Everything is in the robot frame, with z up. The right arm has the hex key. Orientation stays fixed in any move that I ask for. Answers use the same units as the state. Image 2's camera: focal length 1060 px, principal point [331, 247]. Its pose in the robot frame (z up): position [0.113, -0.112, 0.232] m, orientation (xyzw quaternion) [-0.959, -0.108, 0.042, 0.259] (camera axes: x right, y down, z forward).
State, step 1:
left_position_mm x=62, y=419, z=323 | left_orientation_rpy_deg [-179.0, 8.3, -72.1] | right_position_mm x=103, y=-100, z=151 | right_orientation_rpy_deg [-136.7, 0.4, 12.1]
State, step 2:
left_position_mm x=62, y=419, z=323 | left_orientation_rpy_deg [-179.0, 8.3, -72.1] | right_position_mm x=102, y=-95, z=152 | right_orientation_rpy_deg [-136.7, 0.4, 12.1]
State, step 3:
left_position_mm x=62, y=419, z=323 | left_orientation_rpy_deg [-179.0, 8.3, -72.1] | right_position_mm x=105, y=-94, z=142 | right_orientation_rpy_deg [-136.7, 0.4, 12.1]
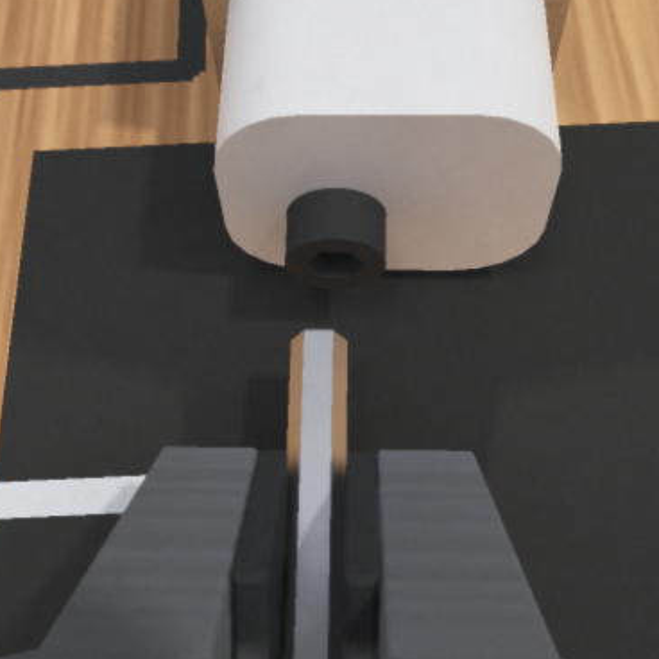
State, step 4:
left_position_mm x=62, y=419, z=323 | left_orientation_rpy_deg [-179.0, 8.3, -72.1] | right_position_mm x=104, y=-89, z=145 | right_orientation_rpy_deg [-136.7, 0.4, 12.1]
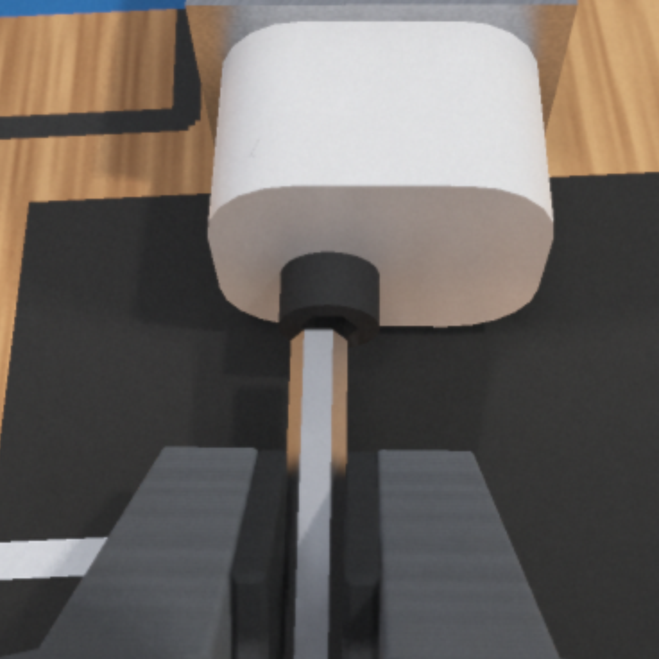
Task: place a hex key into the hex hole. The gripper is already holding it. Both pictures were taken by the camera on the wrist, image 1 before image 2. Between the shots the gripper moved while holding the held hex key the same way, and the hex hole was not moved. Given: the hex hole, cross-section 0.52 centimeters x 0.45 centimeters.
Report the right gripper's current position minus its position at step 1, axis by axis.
x=1, y=11, z=-6
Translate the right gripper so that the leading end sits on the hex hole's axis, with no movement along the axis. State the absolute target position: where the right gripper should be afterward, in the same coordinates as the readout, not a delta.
x=105, y=-89, z=144
